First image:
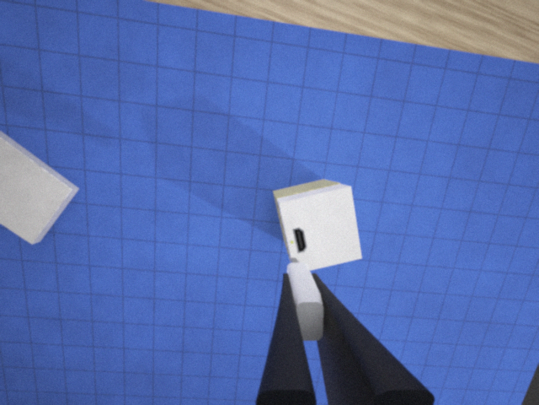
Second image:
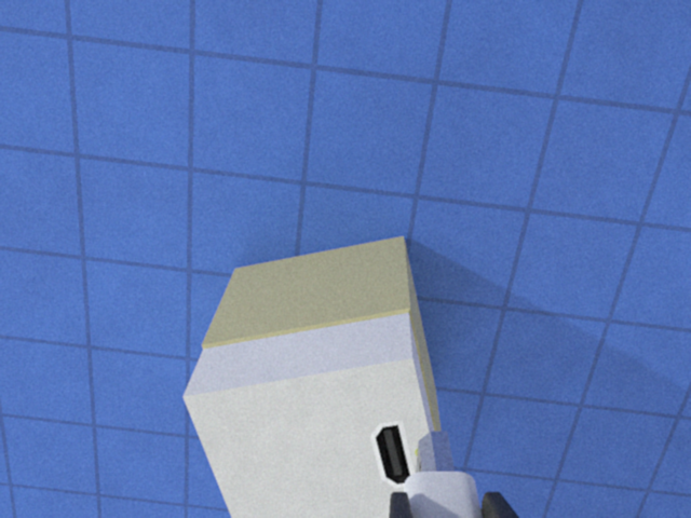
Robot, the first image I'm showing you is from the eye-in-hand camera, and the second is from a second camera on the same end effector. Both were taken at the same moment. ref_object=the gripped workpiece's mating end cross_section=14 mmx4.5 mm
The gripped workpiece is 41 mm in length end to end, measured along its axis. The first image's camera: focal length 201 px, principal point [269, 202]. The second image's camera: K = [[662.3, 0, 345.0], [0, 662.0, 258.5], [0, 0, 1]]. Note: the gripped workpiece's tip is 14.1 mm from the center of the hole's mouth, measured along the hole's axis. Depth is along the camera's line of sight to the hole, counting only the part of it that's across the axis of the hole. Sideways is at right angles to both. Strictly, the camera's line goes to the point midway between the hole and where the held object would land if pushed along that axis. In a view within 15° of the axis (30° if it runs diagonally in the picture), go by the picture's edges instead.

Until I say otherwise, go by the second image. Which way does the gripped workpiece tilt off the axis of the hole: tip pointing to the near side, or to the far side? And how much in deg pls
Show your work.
If it were straight, the gripped workpiece would be seen about 42° from end-on
It's seen about 47° from end-on
Its back end leans 47 - 42 = 5° to the far side, so its tip points to the near side
=> Near side, 5°
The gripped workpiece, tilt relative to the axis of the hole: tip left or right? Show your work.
Tip at [430, 461]
10 mm back along its center line: [437, 511]
If it were straight, that would be at [435, 508]
The difference has a component of 2.3 px right
At about 6.67 px/mm, that's 2.3 / 6.67 = 0.3 mm
Its back end leans asin(0.3 / 10) = 2° that way, so its tip points left
=> Left
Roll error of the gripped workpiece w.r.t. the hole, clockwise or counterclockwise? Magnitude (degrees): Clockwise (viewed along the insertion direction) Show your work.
Across its tip, its midline runs from [416, 461] to [443, 461]
Matched to the hole, that would run from [416, 463] to [443, 459]
So it's rolled about 13° clockwise
=> Clockwise, 13°
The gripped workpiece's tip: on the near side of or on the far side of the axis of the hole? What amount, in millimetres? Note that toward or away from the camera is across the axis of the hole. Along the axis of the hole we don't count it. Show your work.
The second image: tip at [430, 461], hole at [392, 455]
The first image: tip at [294, 269], hole at [300, 240]
Let g be the gap along the axis, d the offset away from the second image's camera, and s the offset to the right in the second image
s ≈ 6.5 mm
In the second image it looks 1.0 mm out along the axis: 0.67 g + 0.75 d - 0.03 s = 1.0
In the first image it looks 12.7 mm out along the axis: 0.4 g - 0.85 d - 0.35 s = 12.7
Solving: g = 14.1 mm, d = -11.0 mm
=> Near side, 11.0 mm
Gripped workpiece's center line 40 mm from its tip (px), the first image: [309, 320]
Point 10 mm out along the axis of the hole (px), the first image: [303, 246]
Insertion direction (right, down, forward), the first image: [-0.04, -0.18, 0.98]
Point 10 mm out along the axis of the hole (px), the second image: [394, 494]
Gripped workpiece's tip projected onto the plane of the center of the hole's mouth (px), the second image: [424, 407]
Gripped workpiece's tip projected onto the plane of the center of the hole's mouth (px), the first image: [291, 258]
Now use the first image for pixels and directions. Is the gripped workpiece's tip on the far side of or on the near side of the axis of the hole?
Far side
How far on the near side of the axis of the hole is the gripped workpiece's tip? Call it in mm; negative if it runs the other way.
-8.6
